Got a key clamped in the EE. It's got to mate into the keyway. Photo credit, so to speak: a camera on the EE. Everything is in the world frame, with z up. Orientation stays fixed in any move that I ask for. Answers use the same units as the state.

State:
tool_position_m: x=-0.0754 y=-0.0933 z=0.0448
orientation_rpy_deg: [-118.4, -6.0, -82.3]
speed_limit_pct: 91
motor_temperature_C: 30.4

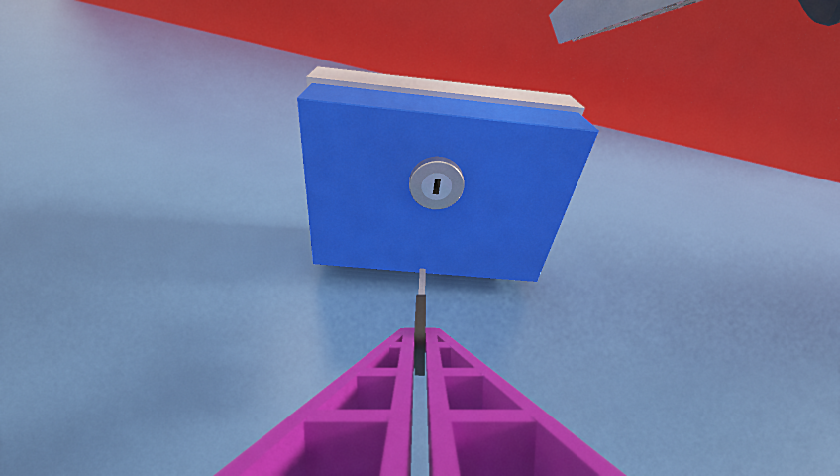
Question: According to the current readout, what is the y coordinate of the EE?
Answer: -0.0933
